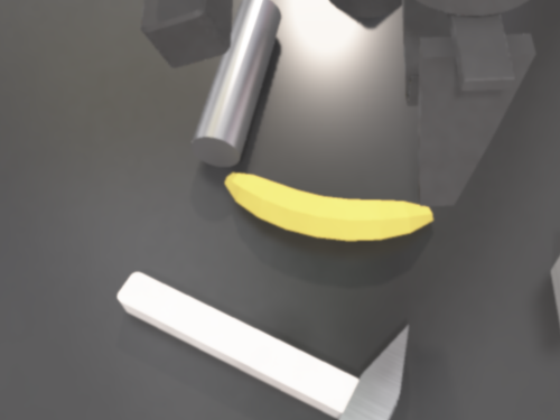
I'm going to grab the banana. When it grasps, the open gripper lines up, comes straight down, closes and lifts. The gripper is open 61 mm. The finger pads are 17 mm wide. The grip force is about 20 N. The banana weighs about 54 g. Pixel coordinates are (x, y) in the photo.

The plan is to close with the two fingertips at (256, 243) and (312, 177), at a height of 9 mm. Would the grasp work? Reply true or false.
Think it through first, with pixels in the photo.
Way in: clear.
The fingers overlap it by 16 mm from their tips.
Width at the pads: 31 mm
Once gripped, the pads press on it head-on.
Weight: about 54 g
Center of mass: (322, 211), 21 mm horizontally from the middle of where it's gripped
The pads can hold that.
Answer: true
